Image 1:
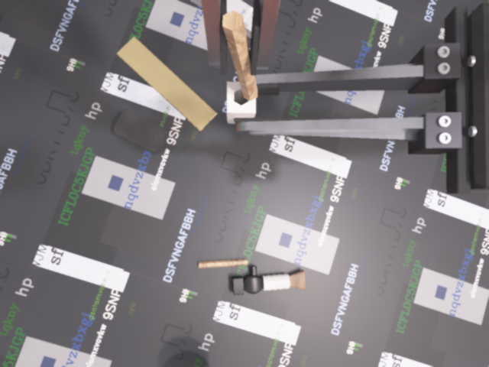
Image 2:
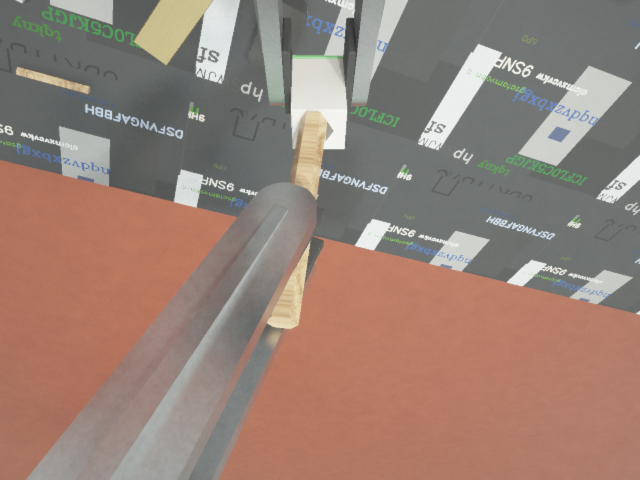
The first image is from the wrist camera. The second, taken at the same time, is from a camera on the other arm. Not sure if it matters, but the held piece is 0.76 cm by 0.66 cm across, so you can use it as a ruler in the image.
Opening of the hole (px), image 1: (241, 97)
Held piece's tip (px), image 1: (250, 93)
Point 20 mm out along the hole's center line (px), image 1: (242, 84)
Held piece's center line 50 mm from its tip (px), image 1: (236, 36)
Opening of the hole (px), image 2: (318, 130)
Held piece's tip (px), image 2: (313, 120)
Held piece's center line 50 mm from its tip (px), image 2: (287, 284)
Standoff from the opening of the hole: 0.9 mm
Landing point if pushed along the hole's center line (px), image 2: (313, 118)
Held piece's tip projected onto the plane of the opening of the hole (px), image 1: (250, 94)
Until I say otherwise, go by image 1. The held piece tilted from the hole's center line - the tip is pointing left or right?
Right
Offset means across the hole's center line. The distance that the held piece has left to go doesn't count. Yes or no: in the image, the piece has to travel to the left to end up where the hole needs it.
Yes
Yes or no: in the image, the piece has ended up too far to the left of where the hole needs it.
No
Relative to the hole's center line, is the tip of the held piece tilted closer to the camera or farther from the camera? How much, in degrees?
Closer, 7 degrees
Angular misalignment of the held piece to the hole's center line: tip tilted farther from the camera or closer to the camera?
Closer
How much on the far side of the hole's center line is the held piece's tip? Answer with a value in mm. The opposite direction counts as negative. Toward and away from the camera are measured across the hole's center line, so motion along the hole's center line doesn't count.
1.9
